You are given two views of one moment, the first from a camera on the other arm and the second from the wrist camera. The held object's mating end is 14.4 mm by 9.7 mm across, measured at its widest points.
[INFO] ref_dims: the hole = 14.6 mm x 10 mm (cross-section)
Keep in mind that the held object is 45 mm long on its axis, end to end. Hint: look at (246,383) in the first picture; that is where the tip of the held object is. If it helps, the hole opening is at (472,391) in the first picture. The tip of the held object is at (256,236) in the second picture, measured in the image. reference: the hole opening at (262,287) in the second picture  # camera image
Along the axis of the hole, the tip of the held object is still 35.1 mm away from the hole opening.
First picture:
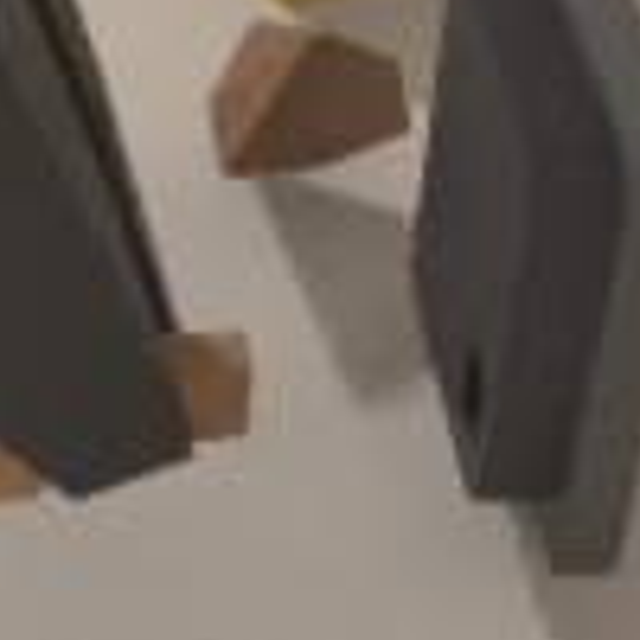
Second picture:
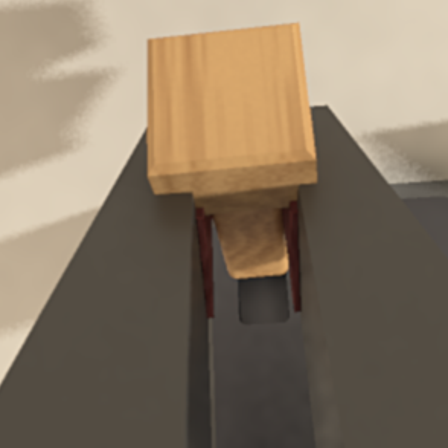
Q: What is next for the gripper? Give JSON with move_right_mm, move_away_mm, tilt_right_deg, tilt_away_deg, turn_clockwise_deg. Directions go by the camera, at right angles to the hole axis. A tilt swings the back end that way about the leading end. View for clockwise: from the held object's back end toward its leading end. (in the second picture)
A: {"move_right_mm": 0.2, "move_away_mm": 3.3, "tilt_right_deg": 2, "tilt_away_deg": -1, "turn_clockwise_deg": 1}
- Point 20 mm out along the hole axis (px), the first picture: (343,395)
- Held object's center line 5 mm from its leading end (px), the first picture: (213,385)
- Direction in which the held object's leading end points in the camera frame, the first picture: [0.99, -0.04, 0.13]
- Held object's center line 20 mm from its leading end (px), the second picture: (244,182)
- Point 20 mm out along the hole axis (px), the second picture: (258,250)
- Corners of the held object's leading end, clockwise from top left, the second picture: (229,203), (277,198), (284,270), (233,275)
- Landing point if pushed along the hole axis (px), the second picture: (263,303)
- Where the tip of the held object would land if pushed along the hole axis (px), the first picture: (475,375)
